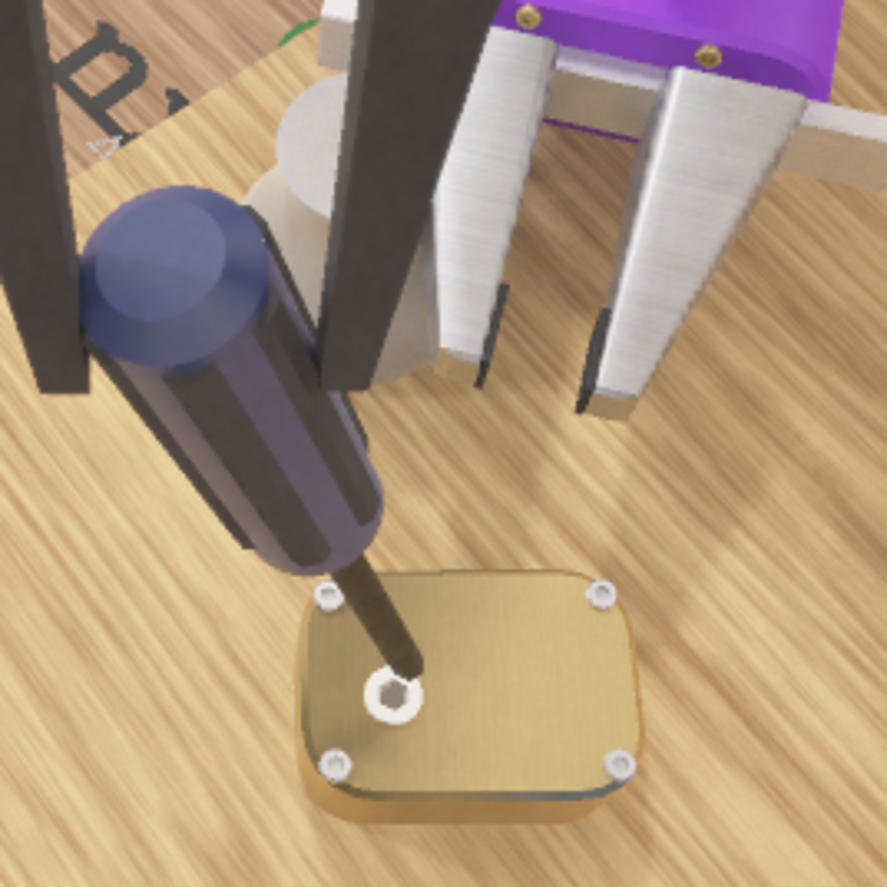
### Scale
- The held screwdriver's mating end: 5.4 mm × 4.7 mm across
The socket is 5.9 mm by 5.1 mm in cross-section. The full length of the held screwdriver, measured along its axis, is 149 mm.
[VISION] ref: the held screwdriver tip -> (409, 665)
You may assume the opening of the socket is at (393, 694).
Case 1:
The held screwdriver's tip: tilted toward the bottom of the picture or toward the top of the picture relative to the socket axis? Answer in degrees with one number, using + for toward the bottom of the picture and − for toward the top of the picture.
-1
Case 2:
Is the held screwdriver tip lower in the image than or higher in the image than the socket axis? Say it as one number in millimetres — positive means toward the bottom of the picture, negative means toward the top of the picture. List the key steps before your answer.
Tip at (409, 665), socket at (393, 694)
Gap along the axis ≈ 24.8 mm
Pushed straight in, it lands at (394, 702)
Its miss has a component of 8.2 px toward the bottom of the picture
Scale that way ≈ 5.67 px/mm
Offset = 8.2 / 5.67 = 1.4 mm
So: 1.4
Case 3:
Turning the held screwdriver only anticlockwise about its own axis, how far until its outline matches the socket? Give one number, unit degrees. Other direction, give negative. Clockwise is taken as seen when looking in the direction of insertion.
0
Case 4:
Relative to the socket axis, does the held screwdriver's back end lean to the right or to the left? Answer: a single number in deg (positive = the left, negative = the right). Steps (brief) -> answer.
Tip at (409, 665)
50 mm back along its center line: (355, 579)
If it were straight, that would be at (447, 569)
The difference has a component of 90.6 px to the left
At about 7.4 px/mm, that's 90.6 / 7.4 = 12.2 mm
Its back end leans asin(12.2 / 50) = 14° that way, so its tip points to the right
So: 14
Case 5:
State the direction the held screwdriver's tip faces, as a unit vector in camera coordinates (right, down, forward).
[0.28, 0.39, 0.88]
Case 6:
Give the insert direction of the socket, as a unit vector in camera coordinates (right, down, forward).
[0.03, 0.42, 0.91]
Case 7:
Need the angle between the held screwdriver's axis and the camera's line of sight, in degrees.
16°
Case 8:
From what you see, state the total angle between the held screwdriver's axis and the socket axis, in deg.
14°
